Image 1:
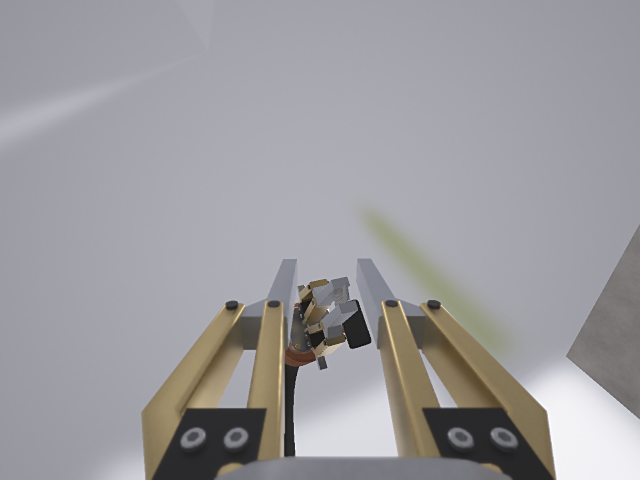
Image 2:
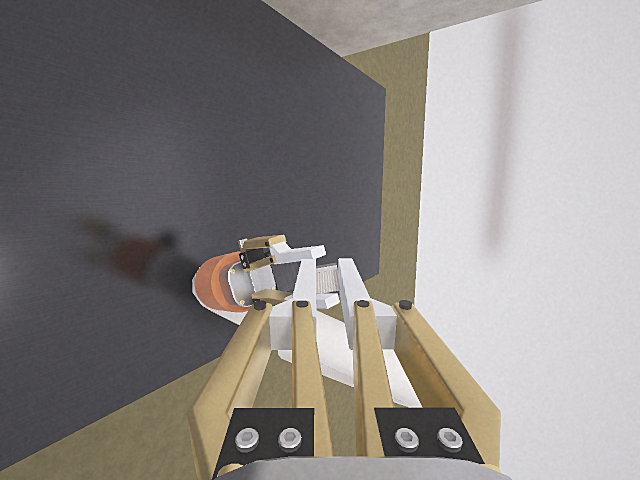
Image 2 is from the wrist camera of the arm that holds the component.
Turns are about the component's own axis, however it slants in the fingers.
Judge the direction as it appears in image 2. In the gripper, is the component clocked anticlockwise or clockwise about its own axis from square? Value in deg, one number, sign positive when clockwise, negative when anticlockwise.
-10.0
